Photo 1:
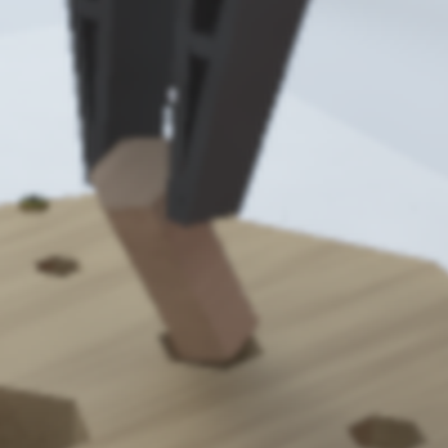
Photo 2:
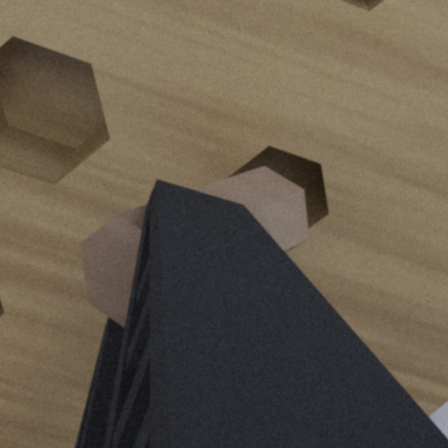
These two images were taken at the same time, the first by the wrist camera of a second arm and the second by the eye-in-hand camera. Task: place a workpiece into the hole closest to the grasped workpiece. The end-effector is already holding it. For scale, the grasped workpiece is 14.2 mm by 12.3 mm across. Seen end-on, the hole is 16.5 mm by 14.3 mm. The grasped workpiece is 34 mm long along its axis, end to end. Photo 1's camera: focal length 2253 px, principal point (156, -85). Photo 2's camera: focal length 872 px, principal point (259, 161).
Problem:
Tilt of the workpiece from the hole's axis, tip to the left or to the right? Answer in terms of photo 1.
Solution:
right

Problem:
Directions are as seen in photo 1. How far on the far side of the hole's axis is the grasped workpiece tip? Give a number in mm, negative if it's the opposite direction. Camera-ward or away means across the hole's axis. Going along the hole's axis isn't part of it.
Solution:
-1.6

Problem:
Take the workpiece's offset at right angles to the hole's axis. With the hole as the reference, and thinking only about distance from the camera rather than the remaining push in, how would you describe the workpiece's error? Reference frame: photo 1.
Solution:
Closer to the camera than the target

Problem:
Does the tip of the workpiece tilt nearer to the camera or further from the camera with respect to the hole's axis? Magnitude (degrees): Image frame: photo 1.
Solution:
24° further

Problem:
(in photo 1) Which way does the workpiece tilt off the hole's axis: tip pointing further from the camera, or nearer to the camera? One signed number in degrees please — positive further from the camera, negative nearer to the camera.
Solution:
24
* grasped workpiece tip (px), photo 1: (214, 325)
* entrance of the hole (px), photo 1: (210, 344)
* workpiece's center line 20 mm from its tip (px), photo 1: (168, 236)
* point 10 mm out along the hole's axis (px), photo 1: (213, 281)
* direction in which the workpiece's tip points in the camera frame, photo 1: [0.34, 0.73, 0.59]
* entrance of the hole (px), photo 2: (278, 196)
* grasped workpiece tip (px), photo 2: (269, 213)
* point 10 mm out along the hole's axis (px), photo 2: (279, 225)
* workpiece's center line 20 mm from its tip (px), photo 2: (192, 246)
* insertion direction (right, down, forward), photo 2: [0.01, -0.36, 0.93]
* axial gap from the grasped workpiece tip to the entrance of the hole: 3.9 mm
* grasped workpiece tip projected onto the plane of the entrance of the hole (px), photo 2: (269, 202)
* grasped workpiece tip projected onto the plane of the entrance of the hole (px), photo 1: (213, 349)
